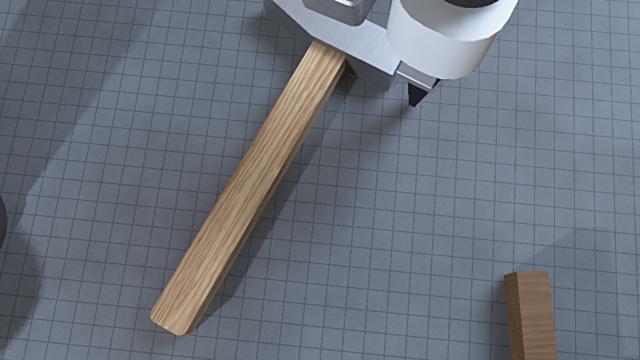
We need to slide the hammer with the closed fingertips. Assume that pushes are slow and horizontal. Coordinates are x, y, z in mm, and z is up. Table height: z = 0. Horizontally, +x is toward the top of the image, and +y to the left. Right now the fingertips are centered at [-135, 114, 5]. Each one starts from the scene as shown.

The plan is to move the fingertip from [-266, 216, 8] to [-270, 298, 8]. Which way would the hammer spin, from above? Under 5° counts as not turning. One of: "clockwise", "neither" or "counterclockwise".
clockwise

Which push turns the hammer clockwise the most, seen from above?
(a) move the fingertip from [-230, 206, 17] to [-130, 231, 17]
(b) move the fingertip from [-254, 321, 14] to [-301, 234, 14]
(a)

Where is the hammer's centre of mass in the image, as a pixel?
[333, 55]
